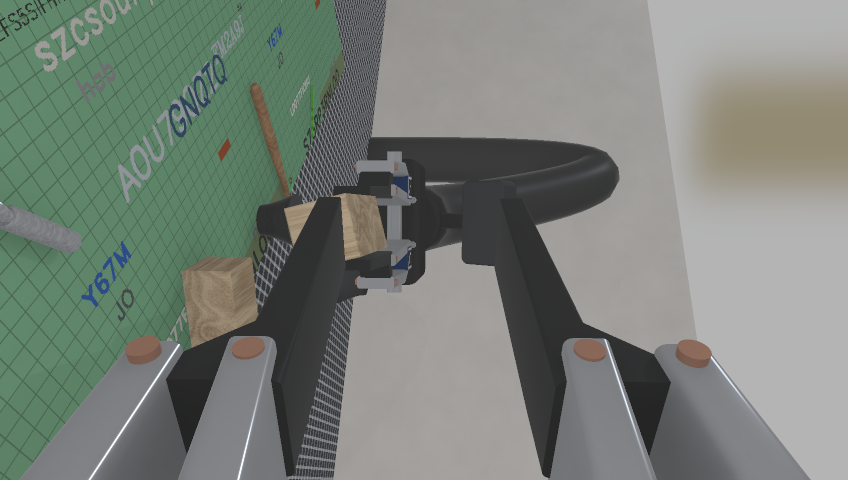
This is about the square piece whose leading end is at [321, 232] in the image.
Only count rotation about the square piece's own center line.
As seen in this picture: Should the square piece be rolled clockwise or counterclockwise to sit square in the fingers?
clockwise
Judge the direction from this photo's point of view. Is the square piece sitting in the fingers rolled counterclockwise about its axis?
yes
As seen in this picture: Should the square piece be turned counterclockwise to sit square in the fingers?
no
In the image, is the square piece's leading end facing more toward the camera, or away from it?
toward
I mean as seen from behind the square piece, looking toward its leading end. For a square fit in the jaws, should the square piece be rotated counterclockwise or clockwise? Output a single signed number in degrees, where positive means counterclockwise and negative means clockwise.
14
